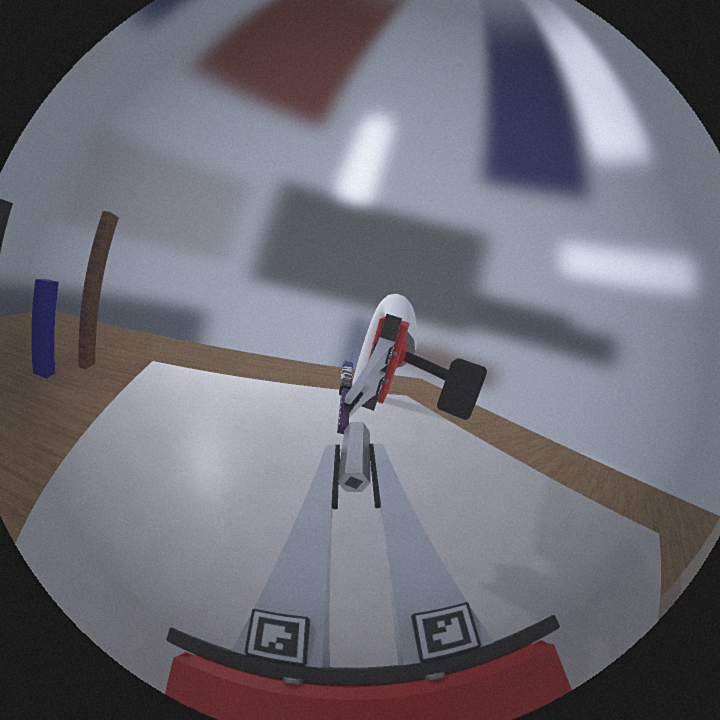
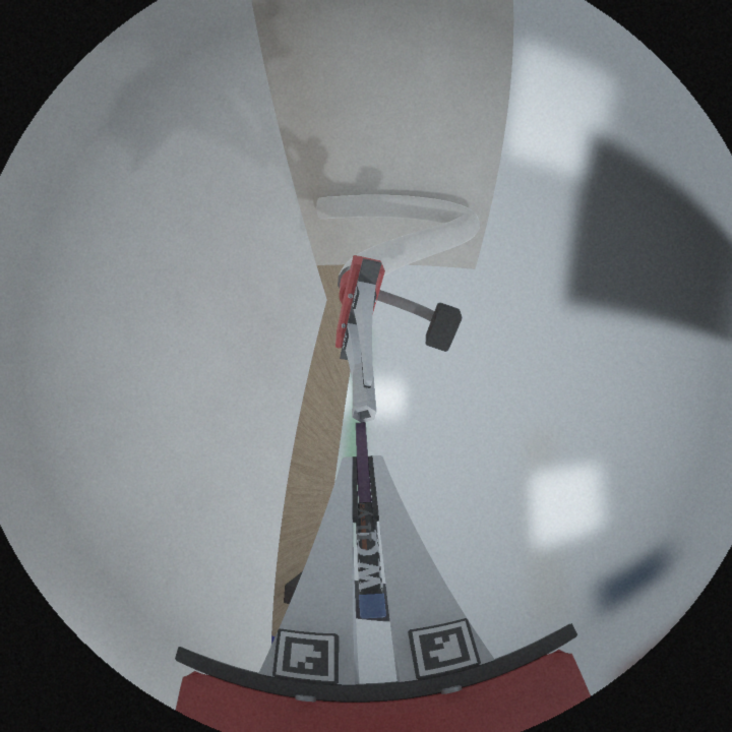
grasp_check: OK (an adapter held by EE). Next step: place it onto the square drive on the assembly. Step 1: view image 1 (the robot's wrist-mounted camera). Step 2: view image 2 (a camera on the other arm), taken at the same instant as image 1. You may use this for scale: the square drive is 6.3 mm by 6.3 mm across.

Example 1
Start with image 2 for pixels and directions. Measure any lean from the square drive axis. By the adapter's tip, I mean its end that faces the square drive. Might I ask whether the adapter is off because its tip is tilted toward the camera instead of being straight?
Yes
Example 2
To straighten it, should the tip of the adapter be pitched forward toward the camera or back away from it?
The tip should be pitched back away from the camera.
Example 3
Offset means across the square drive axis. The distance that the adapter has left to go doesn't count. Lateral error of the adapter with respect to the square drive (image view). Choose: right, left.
Right
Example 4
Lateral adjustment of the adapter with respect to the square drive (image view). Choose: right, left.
Left
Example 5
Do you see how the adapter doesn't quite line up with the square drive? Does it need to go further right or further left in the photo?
It needs to go further left.
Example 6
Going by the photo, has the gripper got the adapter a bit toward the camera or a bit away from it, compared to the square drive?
A bit toward the camera, 8.4 mm.
